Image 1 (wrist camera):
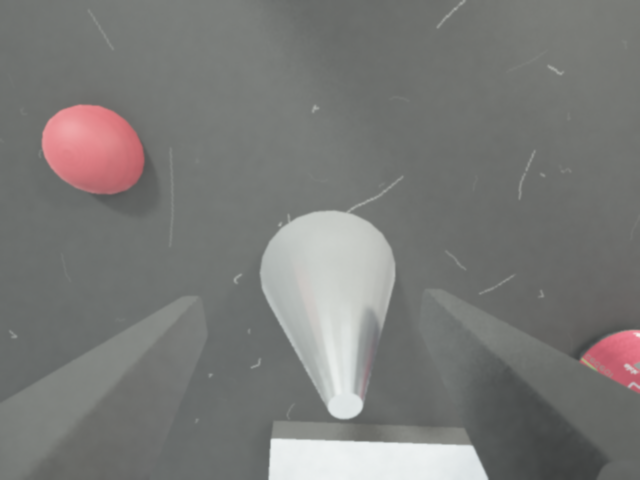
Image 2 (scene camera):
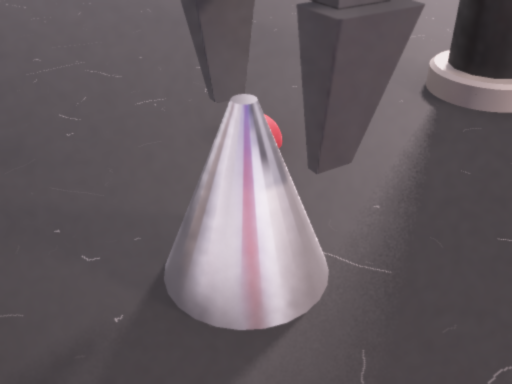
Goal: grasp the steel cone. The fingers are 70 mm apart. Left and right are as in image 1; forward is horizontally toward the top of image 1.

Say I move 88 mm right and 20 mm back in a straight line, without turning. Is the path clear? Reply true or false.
false
